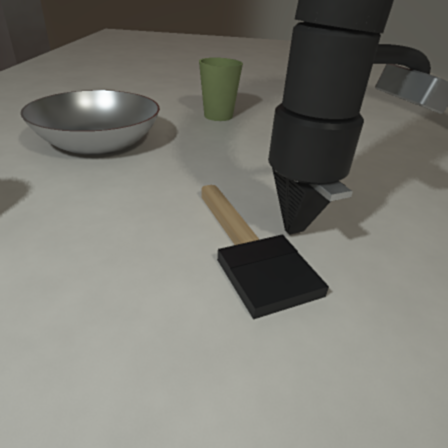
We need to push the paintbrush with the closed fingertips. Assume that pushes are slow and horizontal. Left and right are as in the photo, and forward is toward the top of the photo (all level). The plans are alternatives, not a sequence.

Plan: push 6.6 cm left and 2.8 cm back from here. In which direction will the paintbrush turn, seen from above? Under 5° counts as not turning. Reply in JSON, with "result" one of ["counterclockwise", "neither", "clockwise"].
{"result": "counterclockwise"}

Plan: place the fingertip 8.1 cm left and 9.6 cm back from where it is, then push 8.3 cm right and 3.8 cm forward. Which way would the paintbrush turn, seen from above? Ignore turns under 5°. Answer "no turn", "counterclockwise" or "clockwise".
counterclockwise

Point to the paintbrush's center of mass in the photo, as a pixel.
[253, 250]

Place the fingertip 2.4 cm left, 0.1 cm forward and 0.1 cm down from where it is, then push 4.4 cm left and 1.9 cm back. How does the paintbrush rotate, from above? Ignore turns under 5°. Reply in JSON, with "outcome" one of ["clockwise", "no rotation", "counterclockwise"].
{"outcome": "counterclockwise"}

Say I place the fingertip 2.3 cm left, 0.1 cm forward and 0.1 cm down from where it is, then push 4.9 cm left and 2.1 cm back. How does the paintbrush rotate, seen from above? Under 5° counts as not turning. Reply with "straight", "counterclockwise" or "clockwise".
counterclockwise

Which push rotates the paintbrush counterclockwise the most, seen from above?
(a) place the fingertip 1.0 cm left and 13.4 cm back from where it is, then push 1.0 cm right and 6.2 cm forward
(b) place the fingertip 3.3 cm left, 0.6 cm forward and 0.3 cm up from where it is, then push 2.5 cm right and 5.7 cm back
(a)

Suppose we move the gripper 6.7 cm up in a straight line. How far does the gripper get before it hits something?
All the way
